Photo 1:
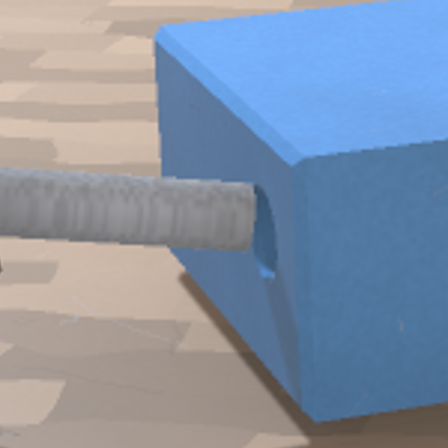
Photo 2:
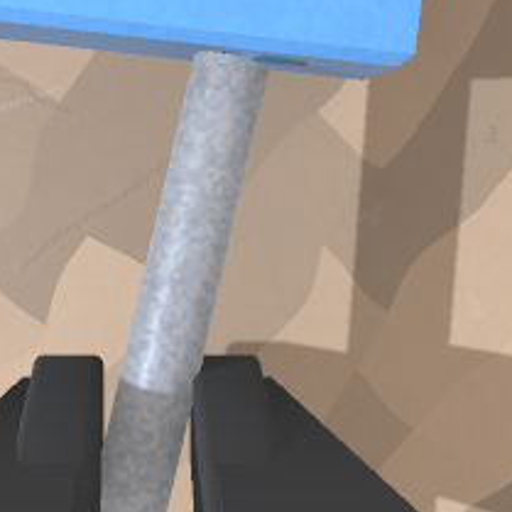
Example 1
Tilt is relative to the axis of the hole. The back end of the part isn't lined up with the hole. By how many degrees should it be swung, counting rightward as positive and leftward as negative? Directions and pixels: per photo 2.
+6.4°
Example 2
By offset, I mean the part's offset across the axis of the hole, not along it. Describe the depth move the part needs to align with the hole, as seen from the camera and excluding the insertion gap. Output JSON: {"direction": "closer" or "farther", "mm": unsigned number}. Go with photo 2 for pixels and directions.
{"direction": "farther", "mm": 1.1}
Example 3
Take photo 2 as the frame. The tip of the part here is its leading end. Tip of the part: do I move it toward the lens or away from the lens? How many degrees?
Toward the lens, 9.7°
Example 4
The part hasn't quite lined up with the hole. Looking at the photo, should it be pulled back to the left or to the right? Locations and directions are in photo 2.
It should be pulled back to the right.
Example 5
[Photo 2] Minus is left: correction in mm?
1.9 mm
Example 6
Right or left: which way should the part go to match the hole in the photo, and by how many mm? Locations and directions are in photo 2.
Right, 1.9 mm
